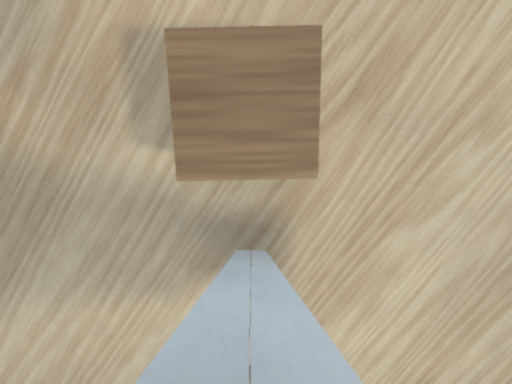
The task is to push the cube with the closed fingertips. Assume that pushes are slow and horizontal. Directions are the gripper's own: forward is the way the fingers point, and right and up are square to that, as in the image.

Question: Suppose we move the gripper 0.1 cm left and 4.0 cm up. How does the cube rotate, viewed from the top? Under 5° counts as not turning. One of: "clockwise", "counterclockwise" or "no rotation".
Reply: no rotation

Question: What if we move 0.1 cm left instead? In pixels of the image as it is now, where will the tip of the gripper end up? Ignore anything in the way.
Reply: (246, 263)

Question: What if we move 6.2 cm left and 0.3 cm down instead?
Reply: (61, 270)

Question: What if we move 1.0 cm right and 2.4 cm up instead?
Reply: (282, 193)
